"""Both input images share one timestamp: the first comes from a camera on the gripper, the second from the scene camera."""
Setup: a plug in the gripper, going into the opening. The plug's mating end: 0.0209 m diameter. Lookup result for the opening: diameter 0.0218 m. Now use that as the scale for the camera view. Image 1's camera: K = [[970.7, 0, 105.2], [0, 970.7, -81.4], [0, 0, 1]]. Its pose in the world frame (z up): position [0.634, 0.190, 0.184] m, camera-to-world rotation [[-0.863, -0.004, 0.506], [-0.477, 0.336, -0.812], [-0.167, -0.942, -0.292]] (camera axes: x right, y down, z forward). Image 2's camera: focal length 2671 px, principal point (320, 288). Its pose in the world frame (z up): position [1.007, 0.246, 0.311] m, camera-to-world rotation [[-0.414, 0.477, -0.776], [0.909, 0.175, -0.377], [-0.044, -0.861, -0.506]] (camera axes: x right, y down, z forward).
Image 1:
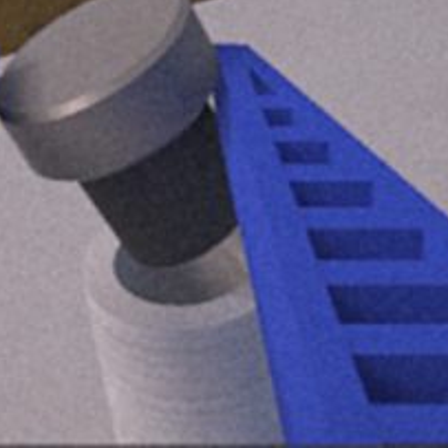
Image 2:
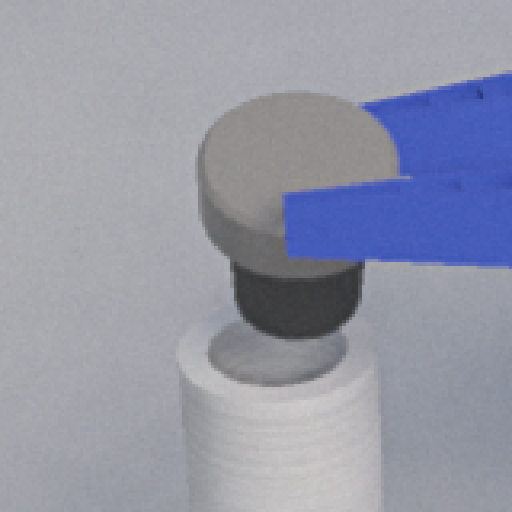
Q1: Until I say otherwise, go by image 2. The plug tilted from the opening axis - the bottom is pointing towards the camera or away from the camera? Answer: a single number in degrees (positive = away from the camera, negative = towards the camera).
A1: 18
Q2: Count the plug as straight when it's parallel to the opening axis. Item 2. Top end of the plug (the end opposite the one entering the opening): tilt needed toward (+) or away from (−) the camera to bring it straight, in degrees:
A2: -18°
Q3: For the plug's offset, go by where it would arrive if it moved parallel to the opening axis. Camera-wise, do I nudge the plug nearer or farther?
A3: nearer
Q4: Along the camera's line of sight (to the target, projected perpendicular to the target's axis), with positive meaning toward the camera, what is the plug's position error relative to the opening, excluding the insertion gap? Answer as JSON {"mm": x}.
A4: {"mm": -1.3}
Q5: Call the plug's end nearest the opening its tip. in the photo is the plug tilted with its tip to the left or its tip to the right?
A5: left
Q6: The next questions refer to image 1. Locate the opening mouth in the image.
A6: (186, 254)
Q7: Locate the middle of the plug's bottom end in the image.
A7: (187, 214)
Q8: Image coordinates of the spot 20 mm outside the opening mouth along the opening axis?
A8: (166, 133)
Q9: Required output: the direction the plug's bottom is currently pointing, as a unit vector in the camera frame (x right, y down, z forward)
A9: [0.47, 0.84, 0.28]
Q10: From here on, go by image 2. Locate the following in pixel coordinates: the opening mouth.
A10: (277, 348)
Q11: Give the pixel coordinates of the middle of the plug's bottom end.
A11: (297, 292)
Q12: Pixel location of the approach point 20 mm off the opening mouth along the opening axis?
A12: (270, 235)
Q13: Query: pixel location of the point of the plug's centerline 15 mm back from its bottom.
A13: (297, 225)
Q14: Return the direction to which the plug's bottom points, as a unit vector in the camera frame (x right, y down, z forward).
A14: [-0.01, 0.66, 0.75]
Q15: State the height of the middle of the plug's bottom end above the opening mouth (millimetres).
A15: 9.2
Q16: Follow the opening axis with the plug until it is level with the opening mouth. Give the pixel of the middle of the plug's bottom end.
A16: (300, 343)
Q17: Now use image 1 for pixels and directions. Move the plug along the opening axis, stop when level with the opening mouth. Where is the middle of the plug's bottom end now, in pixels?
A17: (196, 269)
